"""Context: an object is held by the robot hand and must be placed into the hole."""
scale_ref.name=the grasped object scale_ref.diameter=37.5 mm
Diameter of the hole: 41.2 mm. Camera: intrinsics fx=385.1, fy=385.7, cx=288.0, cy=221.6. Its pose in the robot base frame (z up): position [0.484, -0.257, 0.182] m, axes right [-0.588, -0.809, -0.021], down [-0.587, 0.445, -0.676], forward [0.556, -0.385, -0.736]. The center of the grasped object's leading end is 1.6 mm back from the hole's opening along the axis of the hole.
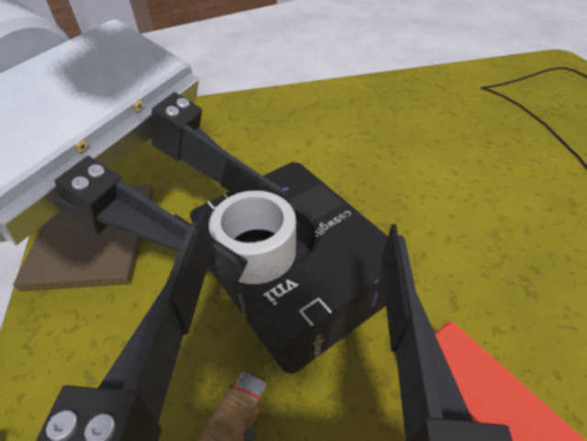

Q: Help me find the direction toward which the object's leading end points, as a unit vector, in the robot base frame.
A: [0.00, 0.00, -1.00]
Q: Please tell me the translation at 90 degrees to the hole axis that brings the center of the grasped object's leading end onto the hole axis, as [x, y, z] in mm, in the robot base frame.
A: [5.3, -14.1, 0.0]
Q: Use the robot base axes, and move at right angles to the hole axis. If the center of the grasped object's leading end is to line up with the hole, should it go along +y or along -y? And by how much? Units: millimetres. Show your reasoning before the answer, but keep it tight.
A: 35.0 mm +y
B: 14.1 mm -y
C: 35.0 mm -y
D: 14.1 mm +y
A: Move right ≈ 9.7 mm, along [-0.49, -0.87, 0.00]
Move farther from the camera ≈ 11.5 mm, along [0.87, -0.49, 0.00]
y: 9.7 × -0.87 + 11.5 × -0.49 = -14.1 mm
Answer: B
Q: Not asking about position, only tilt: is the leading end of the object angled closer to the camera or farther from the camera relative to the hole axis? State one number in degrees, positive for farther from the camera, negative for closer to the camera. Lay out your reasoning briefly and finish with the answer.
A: If it were straight, the object would be seen about 39° from end-on
It's seen about 39° from end-on
Its top leans 39 - 39 = 0°
Answer: 0
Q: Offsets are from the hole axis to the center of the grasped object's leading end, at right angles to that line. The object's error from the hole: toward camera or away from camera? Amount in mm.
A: Toward camera, 11.5 mm.
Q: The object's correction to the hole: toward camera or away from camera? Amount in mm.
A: Away from camera, 11.5 mm.
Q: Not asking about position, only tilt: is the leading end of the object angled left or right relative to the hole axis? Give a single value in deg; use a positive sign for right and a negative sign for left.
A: 0
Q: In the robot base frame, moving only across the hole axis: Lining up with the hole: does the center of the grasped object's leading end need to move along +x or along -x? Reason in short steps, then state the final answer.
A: Move right ≈ 9.7 mm, along [-0.49, -0.87, 0.00]
Move farther from the camera ≈ 11.5 mm, along [0.87, -0.49, 0.00]
x: 9.7 × -0.49 + 11.5 × 0.87 = 5.3 mm
Answer: +x
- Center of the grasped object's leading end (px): [256, 250]
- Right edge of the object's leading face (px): [295, 246]
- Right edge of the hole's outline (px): [315, 228]
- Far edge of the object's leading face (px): [254, 221]
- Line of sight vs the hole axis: 41°
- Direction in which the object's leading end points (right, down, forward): [0.02, 0.68, 0.74]
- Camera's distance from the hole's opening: 19.2 cm
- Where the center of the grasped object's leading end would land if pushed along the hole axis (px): [256, 252]
